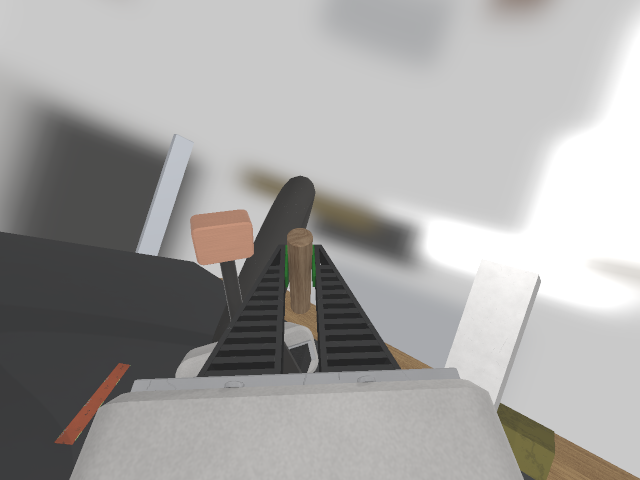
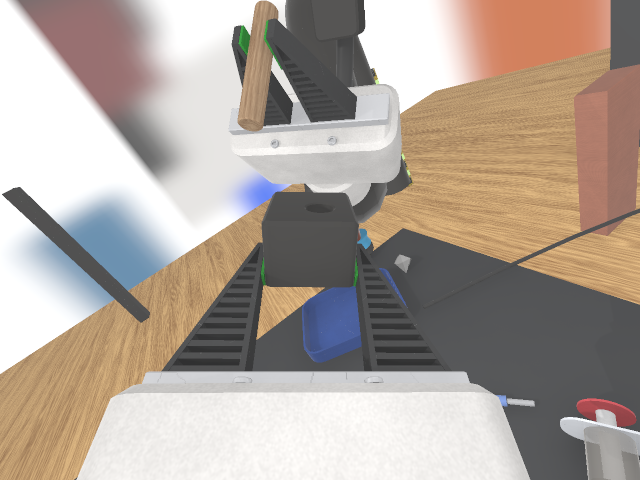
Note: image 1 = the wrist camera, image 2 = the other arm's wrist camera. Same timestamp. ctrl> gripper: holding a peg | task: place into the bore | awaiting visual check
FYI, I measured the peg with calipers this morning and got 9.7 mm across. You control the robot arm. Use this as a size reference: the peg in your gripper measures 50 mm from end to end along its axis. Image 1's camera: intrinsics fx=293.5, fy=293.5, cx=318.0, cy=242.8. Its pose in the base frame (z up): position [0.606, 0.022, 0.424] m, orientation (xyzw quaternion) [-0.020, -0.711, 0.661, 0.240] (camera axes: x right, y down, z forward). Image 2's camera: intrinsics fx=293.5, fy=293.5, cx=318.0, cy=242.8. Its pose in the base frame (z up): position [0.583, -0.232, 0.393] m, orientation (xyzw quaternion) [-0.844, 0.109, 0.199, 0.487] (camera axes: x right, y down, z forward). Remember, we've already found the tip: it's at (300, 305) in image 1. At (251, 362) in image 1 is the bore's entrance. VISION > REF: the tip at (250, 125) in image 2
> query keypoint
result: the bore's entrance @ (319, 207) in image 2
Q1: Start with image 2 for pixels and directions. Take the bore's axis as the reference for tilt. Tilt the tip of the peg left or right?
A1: Right
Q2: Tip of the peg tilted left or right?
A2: Left
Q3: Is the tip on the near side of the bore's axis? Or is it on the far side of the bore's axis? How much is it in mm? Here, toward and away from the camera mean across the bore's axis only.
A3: 12.4 mm to the far side
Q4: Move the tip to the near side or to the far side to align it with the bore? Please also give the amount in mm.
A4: 12.4 mm to the near side
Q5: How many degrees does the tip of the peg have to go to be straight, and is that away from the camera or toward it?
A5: 34°, away from the camera
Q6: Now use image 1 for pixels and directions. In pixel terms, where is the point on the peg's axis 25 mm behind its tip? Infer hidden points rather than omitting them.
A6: (300, 276)
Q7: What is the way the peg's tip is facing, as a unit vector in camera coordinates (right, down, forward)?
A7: [-0.04, 0.67, 0.74]
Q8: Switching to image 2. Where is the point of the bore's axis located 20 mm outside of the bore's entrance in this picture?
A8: (321, 155)
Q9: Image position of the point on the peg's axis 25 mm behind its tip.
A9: (258, 66)
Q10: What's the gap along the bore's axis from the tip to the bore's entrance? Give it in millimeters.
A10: 28.9 mm
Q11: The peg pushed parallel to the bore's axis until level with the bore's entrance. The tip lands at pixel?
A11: (255, 198)
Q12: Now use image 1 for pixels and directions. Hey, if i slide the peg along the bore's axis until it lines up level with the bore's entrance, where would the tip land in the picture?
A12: (307, 356)
